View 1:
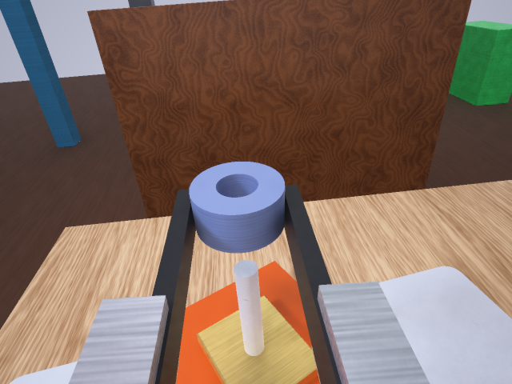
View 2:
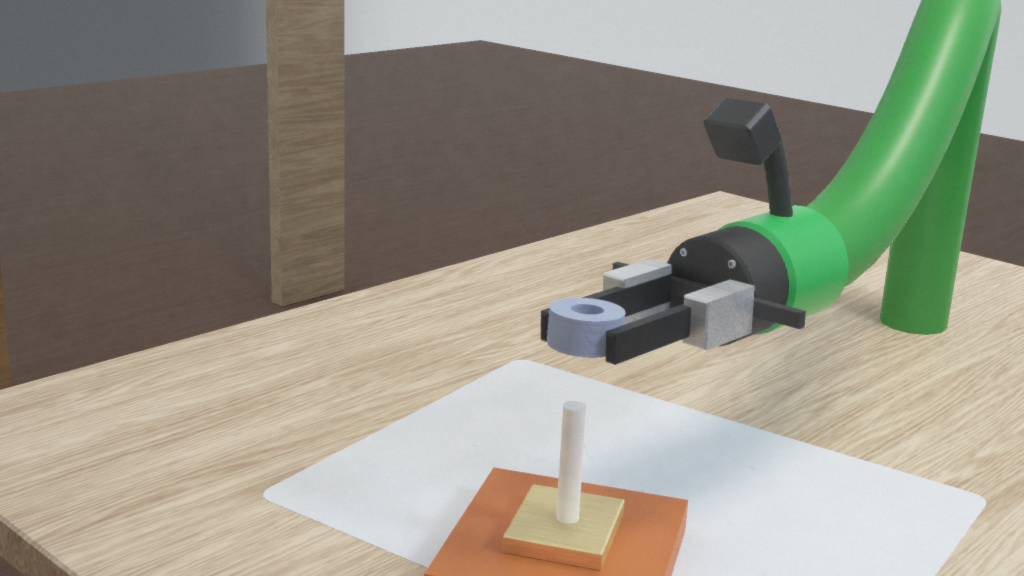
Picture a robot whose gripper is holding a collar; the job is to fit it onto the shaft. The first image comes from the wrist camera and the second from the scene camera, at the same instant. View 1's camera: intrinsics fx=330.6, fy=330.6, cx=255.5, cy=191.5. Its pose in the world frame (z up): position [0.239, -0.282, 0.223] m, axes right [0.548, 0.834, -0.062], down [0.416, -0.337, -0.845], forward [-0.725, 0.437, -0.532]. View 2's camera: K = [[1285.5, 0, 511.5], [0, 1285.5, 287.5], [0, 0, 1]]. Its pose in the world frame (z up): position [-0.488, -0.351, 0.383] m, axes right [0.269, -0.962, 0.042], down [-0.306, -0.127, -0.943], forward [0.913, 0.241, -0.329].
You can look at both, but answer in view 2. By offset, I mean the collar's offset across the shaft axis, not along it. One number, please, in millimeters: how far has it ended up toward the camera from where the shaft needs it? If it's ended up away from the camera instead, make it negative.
-3.7 mm
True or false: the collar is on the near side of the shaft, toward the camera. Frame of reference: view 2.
False
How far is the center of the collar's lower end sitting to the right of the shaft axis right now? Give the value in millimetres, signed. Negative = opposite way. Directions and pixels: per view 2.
3.0
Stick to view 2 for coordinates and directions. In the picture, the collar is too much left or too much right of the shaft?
Too much right
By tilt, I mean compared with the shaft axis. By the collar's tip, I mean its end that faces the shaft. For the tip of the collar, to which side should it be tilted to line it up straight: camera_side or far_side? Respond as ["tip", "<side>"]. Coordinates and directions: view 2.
["tip", "far_side"]
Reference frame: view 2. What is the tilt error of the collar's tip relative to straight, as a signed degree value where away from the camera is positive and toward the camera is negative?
-2.5°
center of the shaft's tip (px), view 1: (245, 268)
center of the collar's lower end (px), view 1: (240, 221)
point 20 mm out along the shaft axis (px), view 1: (242, 238)
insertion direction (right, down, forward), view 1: [0.06, 0.84, 0.53]
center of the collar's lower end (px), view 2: (584, 345)
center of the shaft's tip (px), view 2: (574, 405)
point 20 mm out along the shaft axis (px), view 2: (576, 371)
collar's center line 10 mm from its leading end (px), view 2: (585, 327)
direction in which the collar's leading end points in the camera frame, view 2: [-0.07, 0.96, 0.29]
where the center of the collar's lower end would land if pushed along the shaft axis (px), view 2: (580, 403)
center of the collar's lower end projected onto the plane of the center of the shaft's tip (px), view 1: (246, 275)
